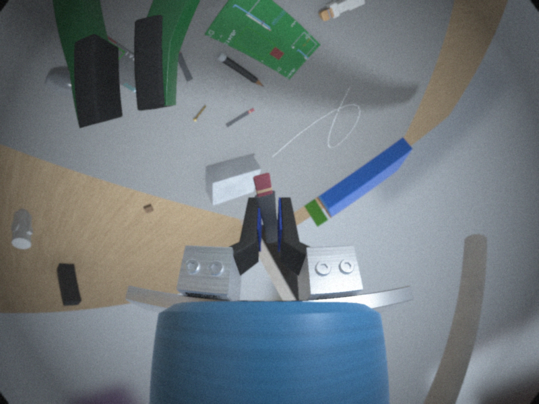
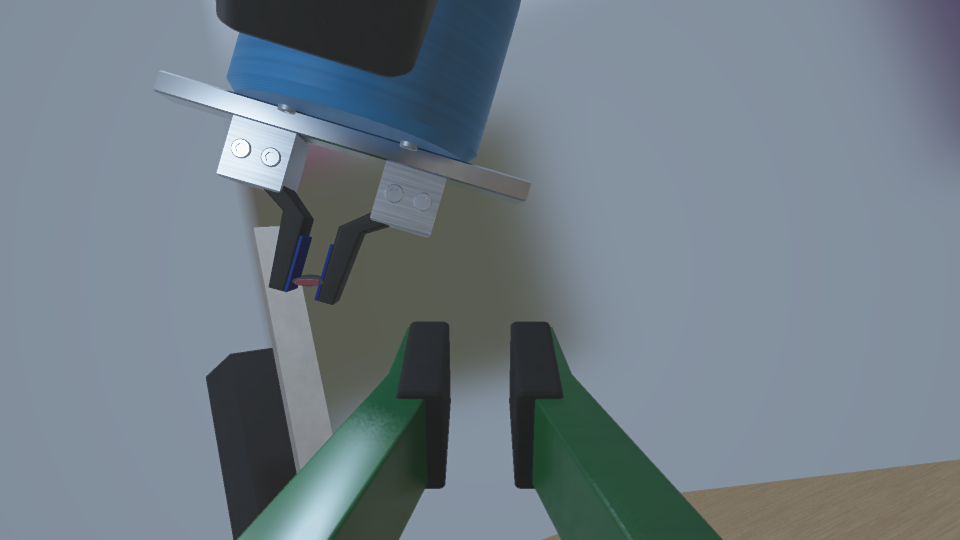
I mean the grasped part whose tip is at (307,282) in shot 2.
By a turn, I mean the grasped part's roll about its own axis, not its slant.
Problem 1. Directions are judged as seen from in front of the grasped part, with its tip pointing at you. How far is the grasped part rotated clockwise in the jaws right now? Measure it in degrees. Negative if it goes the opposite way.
-14.4
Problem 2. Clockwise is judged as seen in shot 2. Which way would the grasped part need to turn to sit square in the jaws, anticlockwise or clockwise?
Clockwise
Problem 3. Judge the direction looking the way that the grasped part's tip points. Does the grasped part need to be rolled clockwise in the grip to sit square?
No
